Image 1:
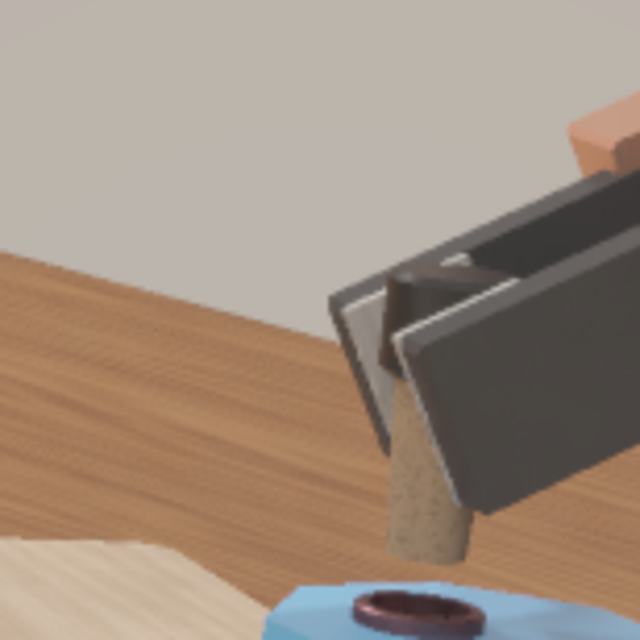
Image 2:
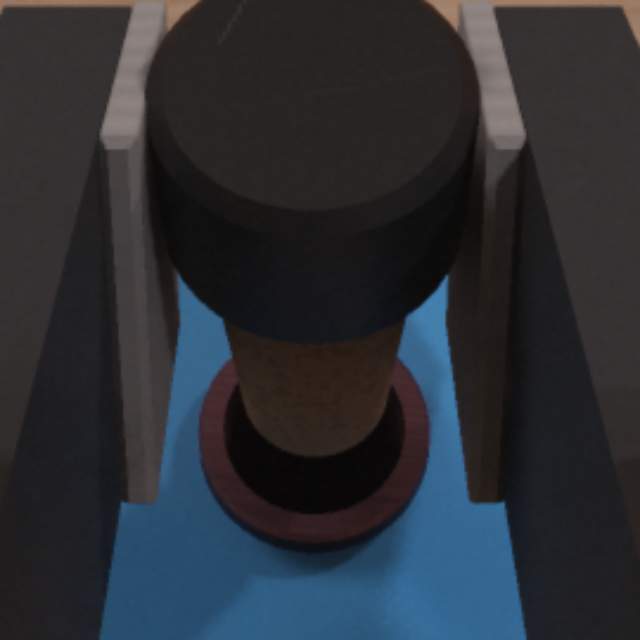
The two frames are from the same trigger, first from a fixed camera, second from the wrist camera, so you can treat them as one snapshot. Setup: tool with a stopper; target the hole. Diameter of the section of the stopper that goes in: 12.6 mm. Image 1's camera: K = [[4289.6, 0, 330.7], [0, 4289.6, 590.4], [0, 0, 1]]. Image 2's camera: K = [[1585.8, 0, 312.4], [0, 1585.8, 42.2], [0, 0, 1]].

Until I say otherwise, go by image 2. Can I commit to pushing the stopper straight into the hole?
Yes. It's lined up and straight, so push it straight in.
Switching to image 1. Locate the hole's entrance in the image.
(419, 605)
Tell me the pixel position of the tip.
(426, 555)
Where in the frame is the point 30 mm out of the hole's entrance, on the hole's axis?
(448, 372)
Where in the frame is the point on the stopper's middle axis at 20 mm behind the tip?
(444, 399)
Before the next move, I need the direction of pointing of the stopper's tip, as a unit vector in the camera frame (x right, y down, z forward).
[-0.11, 0.97, 0.21]
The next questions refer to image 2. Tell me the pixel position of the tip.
(315, 387)
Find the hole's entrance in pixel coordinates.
(314, 425)
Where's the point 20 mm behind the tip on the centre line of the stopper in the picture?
(313, 240)
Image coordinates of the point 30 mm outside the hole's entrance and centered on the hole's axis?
(313, 211)
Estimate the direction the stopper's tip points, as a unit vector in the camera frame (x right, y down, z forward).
[0.01, 0.61, 0.79]
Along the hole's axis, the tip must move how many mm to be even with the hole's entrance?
6.5 mm
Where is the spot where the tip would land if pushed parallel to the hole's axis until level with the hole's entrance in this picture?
(315, 426)
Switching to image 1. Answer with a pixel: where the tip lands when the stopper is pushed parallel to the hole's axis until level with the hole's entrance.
(420, 605)
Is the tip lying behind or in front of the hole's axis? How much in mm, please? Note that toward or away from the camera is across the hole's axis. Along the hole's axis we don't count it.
0.1 mm behind
